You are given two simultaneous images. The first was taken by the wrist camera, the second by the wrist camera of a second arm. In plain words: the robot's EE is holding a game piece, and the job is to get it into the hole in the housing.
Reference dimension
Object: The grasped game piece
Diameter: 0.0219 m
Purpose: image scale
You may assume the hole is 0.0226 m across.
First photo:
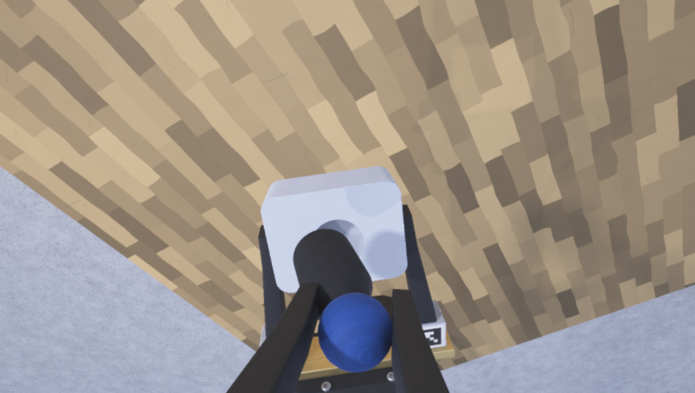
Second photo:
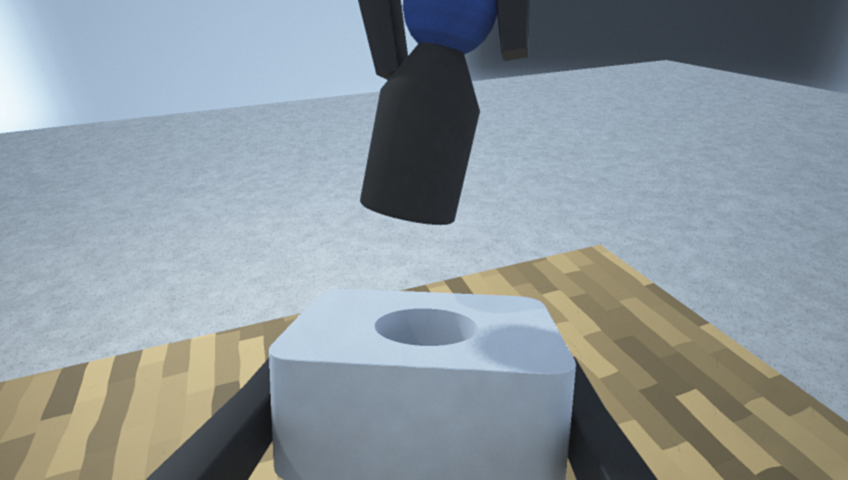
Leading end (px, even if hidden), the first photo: [322, 255]
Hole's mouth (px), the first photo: [337, 244]
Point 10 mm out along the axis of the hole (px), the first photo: [338, 254]
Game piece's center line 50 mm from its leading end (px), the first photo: [361, 346]
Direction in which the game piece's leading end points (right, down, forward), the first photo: [-0.25, -0.31, 0.92]
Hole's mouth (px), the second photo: [426, 325]
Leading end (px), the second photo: [407, 212]
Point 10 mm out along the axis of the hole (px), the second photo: [427, 281]
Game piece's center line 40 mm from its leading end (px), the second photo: [445, 26]
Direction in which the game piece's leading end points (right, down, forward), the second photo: [-0.21, 0.95, 0.22]
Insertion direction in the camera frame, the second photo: [-0.02, 0.98, 0.19]
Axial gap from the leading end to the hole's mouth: 23.8 mm
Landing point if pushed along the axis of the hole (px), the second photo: [405, 312]
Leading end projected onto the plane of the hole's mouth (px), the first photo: [322, 229]
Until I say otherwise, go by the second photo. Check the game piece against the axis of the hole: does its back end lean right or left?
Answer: Right
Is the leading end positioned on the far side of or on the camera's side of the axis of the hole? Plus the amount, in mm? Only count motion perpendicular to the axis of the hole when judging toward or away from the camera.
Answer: Far side, 8.1 mm
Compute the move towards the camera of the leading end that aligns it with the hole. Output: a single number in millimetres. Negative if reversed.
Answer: 8.1
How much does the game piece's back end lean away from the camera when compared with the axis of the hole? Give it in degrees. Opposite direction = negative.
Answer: -2
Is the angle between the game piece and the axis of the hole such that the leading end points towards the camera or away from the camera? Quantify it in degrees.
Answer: Away, 2°
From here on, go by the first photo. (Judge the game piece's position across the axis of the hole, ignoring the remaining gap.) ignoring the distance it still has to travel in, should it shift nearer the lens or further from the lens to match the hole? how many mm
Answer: further from the lens, 7.1 mm
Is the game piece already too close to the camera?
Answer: Yes
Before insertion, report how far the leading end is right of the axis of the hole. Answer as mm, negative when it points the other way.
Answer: -6.1
